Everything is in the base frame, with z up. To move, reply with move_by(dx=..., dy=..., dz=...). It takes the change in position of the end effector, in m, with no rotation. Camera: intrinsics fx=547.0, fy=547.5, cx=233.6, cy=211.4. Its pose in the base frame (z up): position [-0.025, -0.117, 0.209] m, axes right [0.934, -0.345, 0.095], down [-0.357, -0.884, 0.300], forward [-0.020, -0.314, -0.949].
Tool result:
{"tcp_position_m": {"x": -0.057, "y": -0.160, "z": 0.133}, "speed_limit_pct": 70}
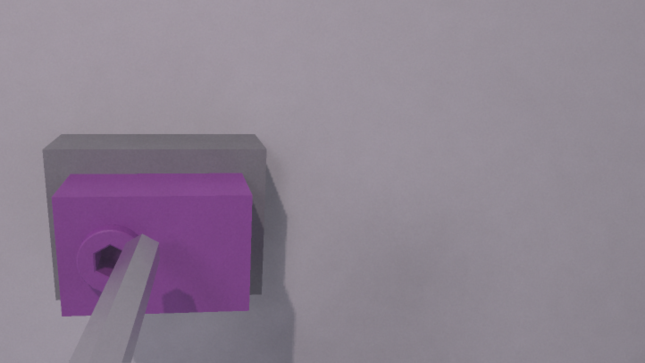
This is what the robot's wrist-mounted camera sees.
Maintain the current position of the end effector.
move_by(dx=0.000, dy=0.000, dz=0.000)
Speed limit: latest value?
70%
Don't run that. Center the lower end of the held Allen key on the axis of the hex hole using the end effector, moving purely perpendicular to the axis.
move_by(dx=-0.013, dy=-0.005, dz=0.000)
